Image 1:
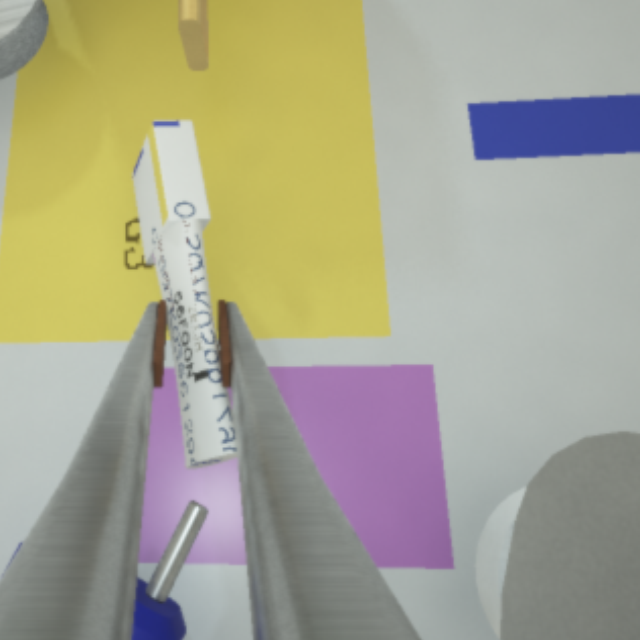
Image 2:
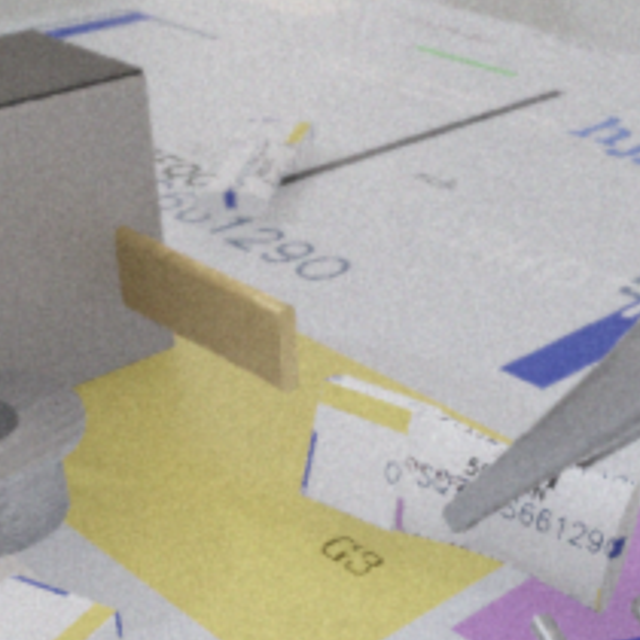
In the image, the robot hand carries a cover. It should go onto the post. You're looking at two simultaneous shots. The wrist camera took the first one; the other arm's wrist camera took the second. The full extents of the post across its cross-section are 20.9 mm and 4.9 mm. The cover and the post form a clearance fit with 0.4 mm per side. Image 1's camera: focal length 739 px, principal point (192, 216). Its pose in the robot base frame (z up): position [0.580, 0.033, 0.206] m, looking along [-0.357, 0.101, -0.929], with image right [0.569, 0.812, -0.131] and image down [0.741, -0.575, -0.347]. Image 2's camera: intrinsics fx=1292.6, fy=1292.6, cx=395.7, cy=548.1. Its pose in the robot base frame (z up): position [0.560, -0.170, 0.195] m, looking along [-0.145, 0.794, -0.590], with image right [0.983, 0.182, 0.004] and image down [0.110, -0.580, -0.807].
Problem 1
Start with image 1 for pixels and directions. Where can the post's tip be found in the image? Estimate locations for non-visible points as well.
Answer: (193, 46)
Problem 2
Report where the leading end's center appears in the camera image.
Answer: (160, 148)
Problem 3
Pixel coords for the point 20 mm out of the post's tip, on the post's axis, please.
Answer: (194, 126)
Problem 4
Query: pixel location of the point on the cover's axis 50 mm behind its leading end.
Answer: (197, 365)
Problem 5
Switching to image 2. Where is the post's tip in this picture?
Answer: (289, 350)
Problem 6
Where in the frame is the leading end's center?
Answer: (323, 435)
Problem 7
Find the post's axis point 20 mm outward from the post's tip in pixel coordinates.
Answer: (352, 382)
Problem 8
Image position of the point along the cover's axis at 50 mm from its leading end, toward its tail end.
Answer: (531, 514)
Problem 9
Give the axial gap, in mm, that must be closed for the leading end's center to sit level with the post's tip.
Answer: 21 mm
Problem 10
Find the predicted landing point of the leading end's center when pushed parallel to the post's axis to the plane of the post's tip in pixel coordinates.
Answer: (259, 399)
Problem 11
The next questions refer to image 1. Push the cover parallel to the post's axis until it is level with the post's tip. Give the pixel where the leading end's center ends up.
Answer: (161, 70)
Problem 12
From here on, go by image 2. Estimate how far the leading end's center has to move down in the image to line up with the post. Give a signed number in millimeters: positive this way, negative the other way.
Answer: -12
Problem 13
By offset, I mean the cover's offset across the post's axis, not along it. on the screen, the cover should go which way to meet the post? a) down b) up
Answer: b
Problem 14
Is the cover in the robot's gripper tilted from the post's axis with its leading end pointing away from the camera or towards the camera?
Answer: Towards
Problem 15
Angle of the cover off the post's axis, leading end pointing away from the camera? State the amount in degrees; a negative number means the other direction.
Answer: -7
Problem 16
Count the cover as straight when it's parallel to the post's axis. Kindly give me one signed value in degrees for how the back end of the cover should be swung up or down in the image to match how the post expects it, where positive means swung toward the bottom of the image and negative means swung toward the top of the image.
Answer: +7°
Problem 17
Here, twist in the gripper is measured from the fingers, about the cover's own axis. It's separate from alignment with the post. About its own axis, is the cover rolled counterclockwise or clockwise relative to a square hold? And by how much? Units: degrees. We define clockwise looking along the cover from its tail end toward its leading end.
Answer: Clockwise, 14°
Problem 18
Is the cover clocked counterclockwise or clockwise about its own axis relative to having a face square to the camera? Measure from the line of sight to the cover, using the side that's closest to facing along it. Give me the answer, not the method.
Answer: Counterclockwise
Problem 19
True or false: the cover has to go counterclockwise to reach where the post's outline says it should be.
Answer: True.
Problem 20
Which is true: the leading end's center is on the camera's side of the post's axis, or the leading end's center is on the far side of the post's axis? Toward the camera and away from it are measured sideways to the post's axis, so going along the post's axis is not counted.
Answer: Camera's side
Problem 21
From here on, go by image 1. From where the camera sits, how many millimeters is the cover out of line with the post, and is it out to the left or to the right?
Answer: 7 mm, to the left
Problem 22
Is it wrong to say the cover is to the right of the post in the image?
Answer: Yes
